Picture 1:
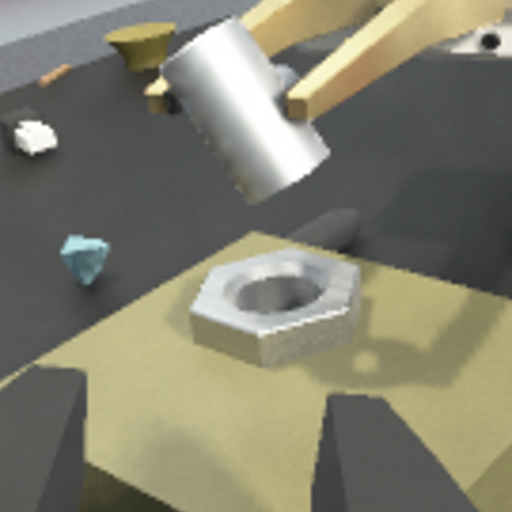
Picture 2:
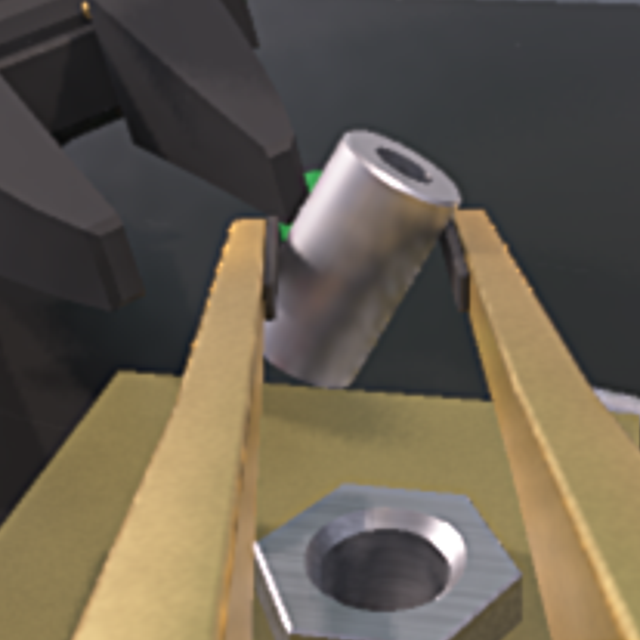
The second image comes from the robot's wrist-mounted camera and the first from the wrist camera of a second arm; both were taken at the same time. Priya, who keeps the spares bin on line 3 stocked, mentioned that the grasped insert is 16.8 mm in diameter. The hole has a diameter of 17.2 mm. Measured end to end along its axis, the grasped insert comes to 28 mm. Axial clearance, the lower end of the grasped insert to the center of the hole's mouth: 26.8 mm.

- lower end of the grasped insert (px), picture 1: x=289, y=178
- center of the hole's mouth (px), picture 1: x=275, y=286
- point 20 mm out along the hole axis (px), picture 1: x=263, y=192
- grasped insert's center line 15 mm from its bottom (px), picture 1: x=241, y=106
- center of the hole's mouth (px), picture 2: x=384, y=556
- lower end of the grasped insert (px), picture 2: x=298, y=346
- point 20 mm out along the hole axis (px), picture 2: x=380, y=420
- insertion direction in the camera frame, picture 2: [0.03, 0.96, 0.27]
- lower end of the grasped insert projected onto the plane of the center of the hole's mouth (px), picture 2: x=306, y=523
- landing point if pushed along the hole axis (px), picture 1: x=305, y=313
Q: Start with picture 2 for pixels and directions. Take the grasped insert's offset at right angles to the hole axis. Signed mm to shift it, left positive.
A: -10.2 mm
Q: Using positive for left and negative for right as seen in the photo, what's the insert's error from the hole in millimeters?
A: +10.2 mm
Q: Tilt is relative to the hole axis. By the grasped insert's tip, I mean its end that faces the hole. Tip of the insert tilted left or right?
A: Left
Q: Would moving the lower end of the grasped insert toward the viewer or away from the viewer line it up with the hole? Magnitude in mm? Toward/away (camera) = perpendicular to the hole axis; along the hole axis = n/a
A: 7.8 mm toward
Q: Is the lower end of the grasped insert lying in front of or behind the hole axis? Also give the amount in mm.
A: 7.8 mm behind
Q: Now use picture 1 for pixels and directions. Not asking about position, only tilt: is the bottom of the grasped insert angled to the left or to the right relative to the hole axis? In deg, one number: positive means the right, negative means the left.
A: 26
